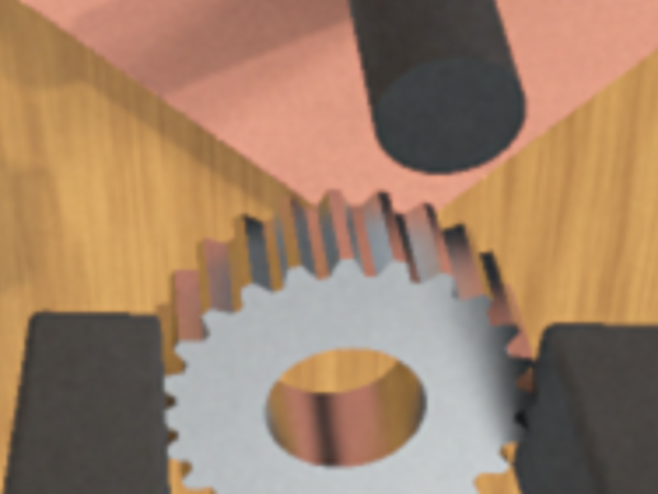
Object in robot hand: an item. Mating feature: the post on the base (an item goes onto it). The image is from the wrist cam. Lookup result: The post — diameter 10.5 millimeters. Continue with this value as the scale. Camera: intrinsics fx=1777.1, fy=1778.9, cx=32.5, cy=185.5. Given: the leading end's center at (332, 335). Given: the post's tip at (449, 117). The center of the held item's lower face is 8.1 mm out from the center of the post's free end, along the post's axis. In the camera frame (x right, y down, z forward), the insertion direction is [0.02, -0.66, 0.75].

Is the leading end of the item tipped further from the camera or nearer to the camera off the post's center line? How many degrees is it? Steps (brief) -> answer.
If it were straight, the item would be seen about 47° from end-on
It's seen about 41° from end-on
Its tail end leans 47 - 41 = 6° nearer to the camera, so its leading end points further from the camera
So: 6° further
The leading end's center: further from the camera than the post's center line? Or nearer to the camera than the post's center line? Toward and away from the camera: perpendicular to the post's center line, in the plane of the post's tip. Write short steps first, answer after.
Leading end at (332, 335), post at (449, 117)
Gap along the axis ≈ 8.1 mm
Pushed straight on, it lands at (319, 256)
Its miss has a component of 111.3 px further from the camera
Scale that way ≈ 10.36 px/mm
Offset = 111.3 / 10.36 = 10.7 mm
So: further
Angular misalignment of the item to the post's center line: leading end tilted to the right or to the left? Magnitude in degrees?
1° left
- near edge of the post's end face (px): (440, 58)
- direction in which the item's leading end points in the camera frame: [0.02, -0.58, 0.82]
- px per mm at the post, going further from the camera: 11.0
